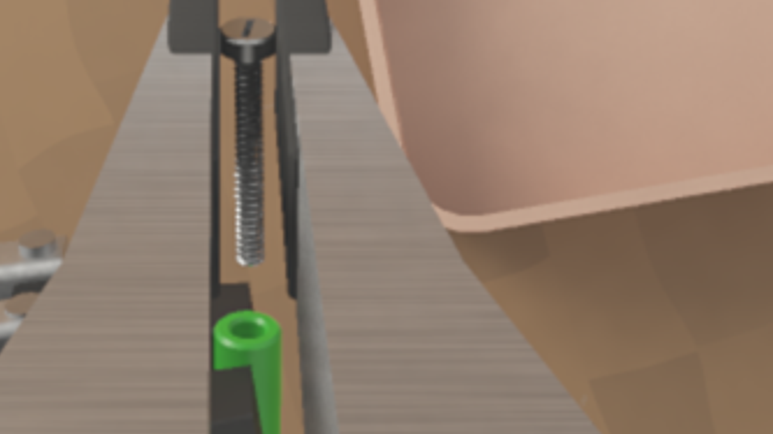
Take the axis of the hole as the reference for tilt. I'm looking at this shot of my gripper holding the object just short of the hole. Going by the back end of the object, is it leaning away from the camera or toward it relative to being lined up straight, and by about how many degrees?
Toward the camera, 2°
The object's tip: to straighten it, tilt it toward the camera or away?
Toward, by 2°.
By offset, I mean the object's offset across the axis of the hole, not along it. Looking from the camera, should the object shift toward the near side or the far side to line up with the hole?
Far side
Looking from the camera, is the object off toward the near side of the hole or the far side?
Near side
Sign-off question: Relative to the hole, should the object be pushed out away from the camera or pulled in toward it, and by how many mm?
Out away from the camera, 5.9 mm
